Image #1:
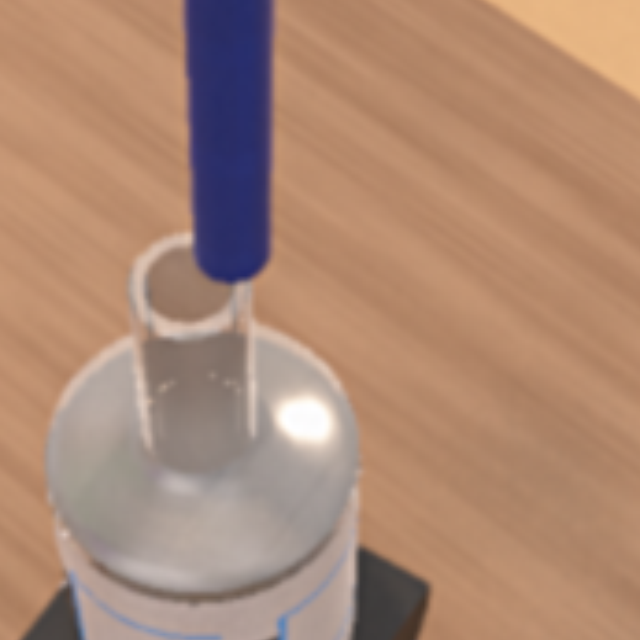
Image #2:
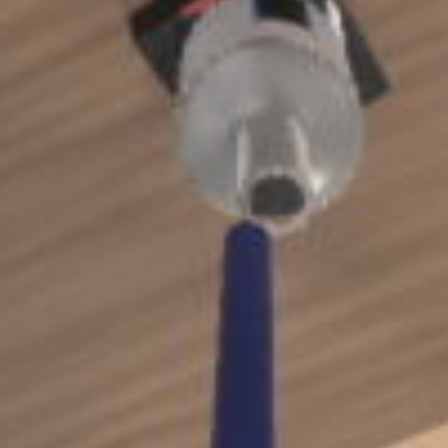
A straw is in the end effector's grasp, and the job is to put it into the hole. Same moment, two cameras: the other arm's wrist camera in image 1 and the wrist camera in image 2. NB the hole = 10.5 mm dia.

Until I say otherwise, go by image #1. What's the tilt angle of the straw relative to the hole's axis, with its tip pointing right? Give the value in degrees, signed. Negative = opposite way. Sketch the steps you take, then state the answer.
Tip at (232, 250)
30 mm back along its center line: (229, 75)
If it were straight, that would be at (224, 70)
The difference has a component of 4.8 px right
At about 10.44 px/mm, that's 4.8 / 10.44 = 0.5 mm
Its tail end leans asin(0.5 / 30) = 1° that way, so its tip points left
Answer: -1
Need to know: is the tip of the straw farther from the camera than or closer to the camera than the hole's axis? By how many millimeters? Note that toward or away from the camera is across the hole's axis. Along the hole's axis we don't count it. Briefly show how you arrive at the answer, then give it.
Image #1: tip at (232, 250), hole at (188, 283)
Image #2: tip at (247, 242), hole at (276, 200)
Let g be the gap along the axis, d the offset away from image #1's camera, and s the offset to the right in image #1
s ≈ 5.0 mm
In image #1 it looks 3.1 mm out along the axis: 0.56 g + 0.83 d - 0.01 s = 3.1
In image #2 it looks -5.8 mm across the axis (right is positive): 0.91 d - 0.42 s = -5.8
Solving: g = 11.7 mm, d = -4.1 mm
Answer: 4.1 mm closer
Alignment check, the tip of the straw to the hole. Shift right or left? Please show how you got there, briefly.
Tip at (232, 250), hole at (188, 283)
Gap along the axis ≈ 11.6 mm
Pushed straight in, it lands at (234, 310)
Its miss has a component of 44.2 px right
Scale that way ≈ 8.91 px/mm
Offset = 44.2 / 8.91 = 5.0 mm
Answer: Left
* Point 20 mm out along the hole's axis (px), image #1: (181, 176)
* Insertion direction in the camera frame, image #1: [0.12, 0.37, 0.92]
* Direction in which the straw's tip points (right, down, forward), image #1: [0.10, 0.35, 0.93]
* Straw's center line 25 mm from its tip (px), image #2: (246, 306)
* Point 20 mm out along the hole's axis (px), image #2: (280, 243)
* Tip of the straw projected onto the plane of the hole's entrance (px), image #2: (246, 217)
